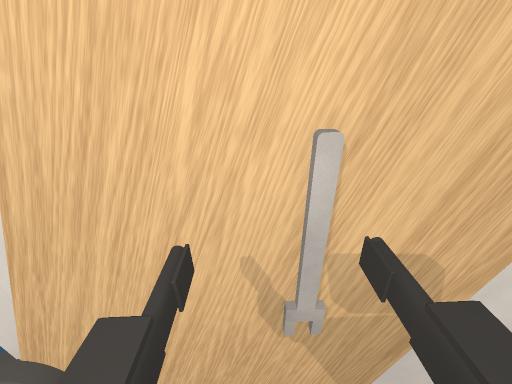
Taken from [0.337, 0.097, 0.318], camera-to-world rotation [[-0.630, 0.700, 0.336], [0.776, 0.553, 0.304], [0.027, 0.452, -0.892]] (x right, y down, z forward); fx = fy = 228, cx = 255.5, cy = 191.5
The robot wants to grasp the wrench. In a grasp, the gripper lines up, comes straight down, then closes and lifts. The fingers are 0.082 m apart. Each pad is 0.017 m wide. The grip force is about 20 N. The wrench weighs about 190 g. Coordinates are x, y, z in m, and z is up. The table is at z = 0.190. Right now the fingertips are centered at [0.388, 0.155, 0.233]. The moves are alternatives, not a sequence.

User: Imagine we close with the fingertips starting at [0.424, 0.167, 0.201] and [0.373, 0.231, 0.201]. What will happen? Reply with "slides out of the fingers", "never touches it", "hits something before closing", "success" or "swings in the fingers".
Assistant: never touches it

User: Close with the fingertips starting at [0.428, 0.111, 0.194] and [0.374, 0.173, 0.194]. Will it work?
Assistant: No.

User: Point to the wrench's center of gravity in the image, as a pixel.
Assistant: [310, 263]

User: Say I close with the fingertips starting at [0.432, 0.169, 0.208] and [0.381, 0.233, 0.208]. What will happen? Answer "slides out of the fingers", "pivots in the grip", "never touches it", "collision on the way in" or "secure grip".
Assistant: never touches it

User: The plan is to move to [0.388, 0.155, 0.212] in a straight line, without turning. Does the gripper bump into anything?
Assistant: No.
